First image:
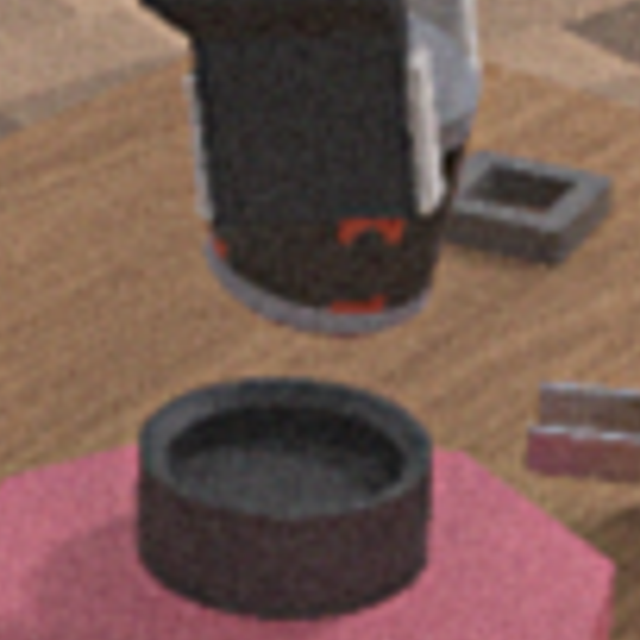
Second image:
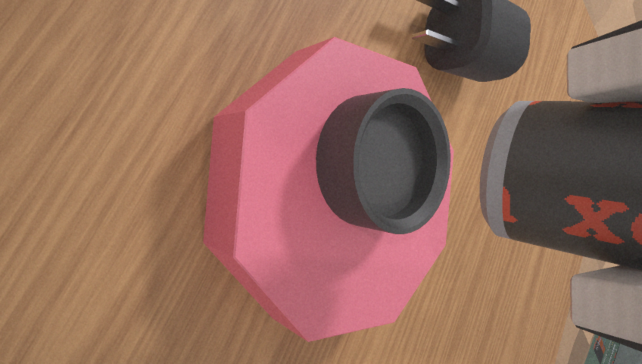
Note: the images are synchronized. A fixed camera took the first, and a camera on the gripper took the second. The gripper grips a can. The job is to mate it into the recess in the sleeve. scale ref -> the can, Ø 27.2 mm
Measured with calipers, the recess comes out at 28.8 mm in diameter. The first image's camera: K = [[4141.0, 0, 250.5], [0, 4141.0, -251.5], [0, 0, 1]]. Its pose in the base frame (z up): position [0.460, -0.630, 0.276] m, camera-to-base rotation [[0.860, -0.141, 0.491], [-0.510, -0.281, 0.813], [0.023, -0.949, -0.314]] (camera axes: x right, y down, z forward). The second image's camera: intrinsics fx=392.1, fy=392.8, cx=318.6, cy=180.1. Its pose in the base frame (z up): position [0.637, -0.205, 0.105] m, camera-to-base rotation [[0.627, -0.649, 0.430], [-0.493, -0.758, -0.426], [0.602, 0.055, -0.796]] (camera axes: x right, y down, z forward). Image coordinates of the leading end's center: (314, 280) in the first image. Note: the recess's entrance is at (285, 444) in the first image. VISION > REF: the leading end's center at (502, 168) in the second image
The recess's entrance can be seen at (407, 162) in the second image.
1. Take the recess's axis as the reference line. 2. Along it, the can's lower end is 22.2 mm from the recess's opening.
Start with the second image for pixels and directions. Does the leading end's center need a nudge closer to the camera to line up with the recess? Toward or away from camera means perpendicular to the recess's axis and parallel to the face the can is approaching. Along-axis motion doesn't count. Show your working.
The second image: leading end at (502, 168), recess at (407, 162)
The first image: leading end at (314, 280), recess at (285, 444)
Let g be the gap along the axis, d the offset away from the second image's camera, and s the offset downward in the second image
s ≈ 0.9 mm
In the second image it looks 18.9 mm out along the axis: 0.76 g + 0.65 d = 18.9
In the first image it looks 2.9 mm across the axis (right is positive): 0.99 d - 0.14 s = 2.9
Solving: g = 22.3 mm, d = 3.1 mm
Answer: Yes

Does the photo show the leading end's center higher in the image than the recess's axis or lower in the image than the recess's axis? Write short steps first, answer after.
Leading end at (502, 168), recess at (407, 162)
Gap along the axis ≈ 22.2 mm
Pushed straight in, it lands at (415, 165)
Its miss has a component of 3.6 px down in the image
Scale that way ≈ 4.06 px/mm
Offset = 3.6 / 4.06 = 0.9 mm
Answer: Lower

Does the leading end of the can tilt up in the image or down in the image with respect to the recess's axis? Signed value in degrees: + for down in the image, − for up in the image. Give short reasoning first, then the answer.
Leading end at (502, 168)
20 mm back along its center line: (624, 183)
If it were straight, that would be at (621, 172)
The difference has a component of 11.4 px down in the image
At about 6.0 px/mm, that's 11.4 / 6.0 = 1.9 mm
Its back end leans asin(1.9 / 20) = 5° that way, so its leading end points up in the image
Answer: -5

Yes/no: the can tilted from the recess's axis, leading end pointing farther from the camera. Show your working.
If it were straight, the can would be seen about 62° from end-on
It's seen about 73° from end-on
Its back end leans 73 - 62 = 11° farther from the camera, so its leading end points closer to the camera
Answer: No
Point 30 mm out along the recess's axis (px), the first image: (292, 214)
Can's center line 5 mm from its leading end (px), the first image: (323, 245)
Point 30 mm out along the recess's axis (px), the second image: (535, 164)
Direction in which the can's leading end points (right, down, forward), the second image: [-0.73, -0.15, 0.67]
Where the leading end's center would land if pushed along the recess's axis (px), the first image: (309, 449)
